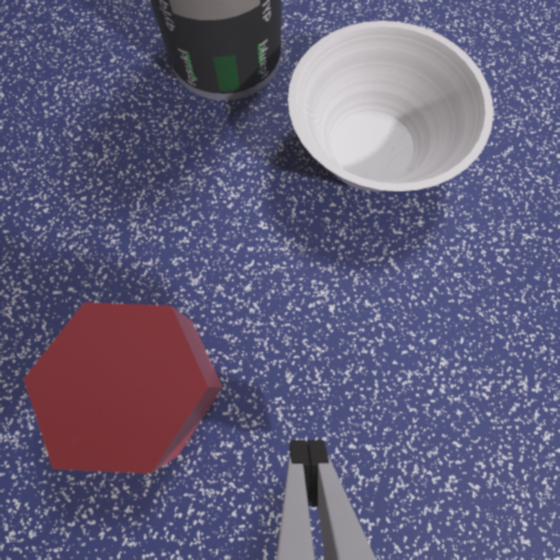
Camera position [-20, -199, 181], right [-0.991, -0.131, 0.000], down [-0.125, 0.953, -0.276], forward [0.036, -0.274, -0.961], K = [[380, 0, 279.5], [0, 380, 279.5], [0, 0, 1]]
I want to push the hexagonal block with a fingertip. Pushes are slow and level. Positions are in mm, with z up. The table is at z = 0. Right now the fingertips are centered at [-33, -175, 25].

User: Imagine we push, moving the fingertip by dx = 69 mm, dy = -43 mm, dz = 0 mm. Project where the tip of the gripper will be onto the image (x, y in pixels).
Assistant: [154, 324]

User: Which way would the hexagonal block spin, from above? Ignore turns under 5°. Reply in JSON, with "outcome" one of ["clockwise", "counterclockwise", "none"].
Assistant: {"outcome": "counterclockwise"}
